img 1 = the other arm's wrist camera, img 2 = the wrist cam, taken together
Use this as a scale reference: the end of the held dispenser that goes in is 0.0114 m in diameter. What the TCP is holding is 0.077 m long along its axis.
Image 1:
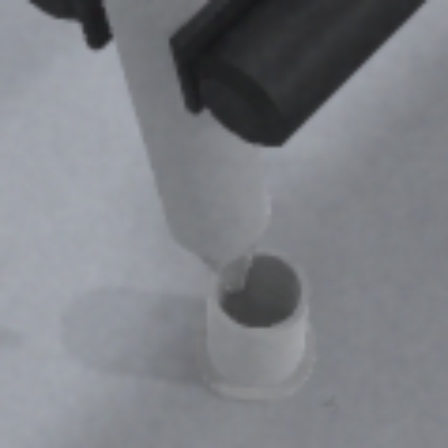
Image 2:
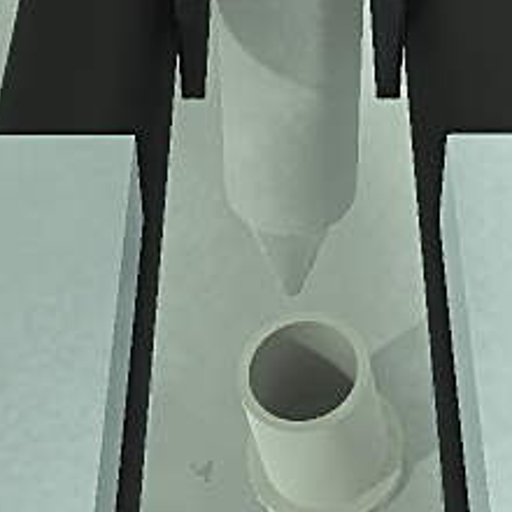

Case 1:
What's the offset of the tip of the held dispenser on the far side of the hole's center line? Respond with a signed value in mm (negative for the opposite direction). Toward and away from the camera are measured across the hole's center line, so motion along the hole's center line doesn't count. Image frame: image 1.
-4.0
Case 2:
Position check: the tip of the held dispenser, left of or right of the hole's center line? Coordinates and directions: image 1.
Left
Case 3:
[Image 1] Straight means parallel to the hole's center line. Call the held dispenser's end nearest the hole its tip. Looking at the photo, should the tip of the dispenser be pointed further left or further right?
It should be pointed further left.
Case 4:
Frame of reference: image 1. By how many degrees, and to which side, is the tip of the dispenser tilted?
9° to the right
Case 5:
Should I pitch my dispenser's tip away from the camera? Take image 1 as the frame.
Yes.
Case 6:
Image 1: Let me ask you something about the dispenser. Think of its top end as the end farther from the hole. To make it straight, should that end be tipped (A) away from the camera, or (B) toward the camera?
B
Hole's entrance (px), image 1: (258, 290)
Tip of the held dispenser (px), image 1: (235, 285)
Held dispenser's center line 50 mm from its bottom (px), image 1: (179, 51)
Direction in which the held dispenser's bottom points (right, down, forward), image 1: [0.11, 0.45, 0.88]
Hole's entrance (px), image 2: (302, 369)
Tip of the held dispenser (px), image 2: (291, 287)
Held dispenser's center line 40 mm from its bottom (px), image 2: (290, 27)
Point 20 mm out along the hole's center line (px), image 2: (274, 266)
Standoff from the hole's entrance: 8.4 mm
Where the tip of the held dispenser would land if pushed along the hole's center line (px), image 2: (302, 329)
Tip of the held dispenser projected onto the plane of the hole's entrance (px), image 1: (235, 313)
